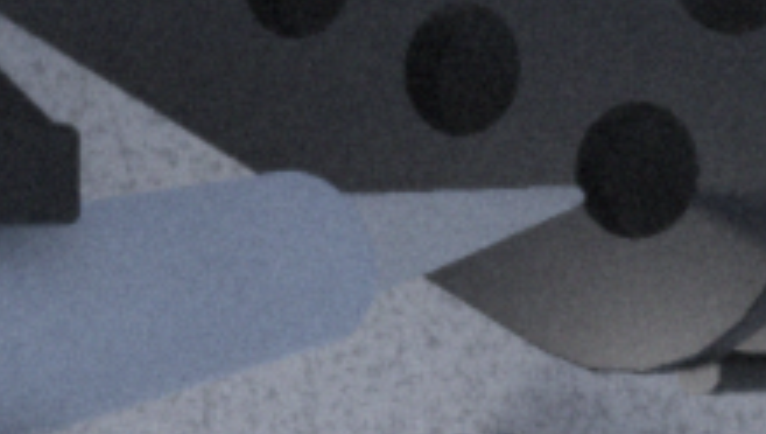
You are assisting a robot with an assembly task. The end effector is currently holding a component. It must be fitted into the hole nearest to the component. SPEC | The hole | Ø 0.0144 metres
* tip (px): (575, 195)
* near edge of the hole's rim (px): (697, 184)
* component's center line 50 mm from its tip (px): (216, 279)
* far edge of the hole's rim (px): (576, 156)
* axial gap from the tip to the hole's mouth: 13.3 mm
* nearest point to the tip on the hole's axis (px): (573, 154)
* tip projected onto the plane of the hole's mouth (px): (638, 209)
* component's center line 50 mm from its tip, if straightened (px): (206, 117)

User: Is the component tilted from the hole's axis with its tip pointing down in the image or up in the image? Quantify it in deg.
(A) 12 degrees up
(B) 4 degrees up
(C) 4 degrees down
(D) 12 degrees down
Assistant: A

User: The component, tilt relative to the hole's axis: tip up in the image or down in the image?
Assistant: up

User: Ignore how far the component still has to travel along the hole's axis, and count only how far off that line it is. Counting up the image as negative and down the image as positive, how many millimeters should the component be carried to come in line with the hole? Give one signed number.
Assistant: -3.9 mm

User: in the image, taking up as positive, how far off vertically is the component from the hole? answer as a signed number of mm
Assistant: -3.9 mm

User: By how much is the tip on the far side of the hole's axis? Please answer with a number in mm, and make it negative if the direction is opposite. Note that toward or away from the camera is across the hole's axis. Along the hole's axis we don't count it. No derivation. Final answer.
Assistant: -1.1

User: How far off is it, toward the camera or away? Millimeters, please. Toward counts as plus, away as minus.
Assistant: +1.1 mm
